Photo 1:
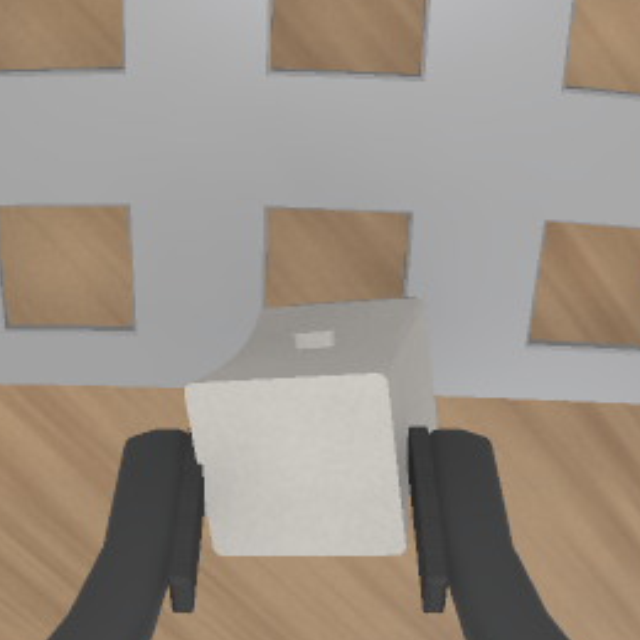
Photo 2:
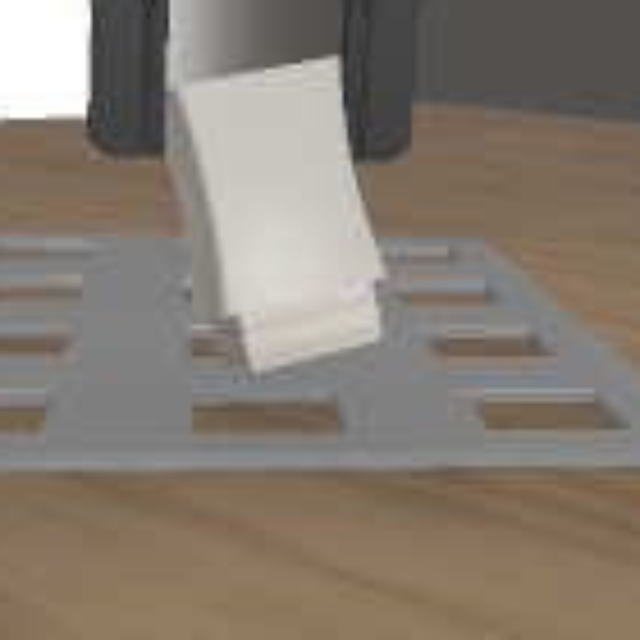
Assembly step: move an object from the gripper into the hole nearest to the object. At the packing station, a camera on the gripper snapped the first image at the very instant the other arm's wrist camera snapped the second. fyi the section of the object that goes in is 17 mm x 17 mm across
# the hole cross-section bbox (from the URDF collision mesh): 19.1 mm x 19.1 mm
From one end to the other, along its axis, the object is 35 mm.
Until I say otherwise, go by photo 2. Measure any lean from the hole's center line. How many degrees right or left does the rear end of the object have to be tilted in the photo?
14° right.
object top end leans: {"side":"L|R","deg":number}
{"side":"L","deg":14}
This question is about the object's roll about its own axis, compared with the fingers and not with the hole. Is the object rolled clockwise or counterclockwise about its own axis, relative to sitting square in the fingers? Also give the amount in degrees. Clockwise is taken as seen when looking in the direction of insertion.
Counterclockwise, 8°
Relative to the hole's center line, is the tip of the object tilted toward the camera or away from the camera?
Toward
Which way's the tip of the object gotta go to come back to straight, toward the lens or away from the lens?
Away
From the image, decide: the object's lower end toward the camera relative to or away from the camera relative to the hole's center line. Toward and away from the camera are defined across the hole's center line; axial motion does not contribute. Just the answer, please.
Toward
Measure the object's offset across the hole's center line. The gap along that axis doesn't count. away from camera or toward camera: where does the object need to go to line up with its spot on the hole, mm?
away from camera, 7.4 mm
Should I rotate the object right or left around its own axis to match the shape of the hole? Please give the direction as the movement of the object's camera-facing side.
Left
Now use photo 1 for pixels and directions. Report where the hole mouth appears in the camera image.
(335, 276)
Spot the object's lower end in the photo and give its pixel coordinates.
(360, 360)
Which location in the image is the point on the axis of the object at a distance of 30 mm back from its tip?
(307, 449)
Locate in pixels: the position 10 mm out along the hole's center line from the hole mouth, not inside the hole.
(337, 309)
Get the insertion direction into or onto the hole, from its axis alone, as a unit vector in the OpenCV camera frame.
[0.00, -0.57, 0.82]
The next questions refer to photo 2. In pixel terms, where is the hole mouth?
(266, 408)
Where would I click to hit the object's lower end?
(300, 353)
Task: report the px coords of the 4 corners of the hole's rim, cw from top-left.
(192, 389), (330, 388), (346, 429), (194, 430)
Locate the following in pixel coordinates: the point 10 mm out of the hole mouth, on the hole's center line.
(269, 333)
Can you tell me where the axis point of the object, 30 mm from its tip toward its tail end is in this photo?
(250, 122)
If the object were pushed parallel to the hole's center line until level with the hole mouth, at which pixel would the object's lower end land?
(297, 425)
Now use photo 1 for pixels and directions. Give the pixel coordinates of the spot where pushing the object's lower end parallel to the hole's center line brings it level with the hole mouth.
(357, 327)
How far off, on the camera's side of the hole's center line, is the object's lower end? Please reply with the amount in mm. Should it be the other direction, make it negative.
-8.1
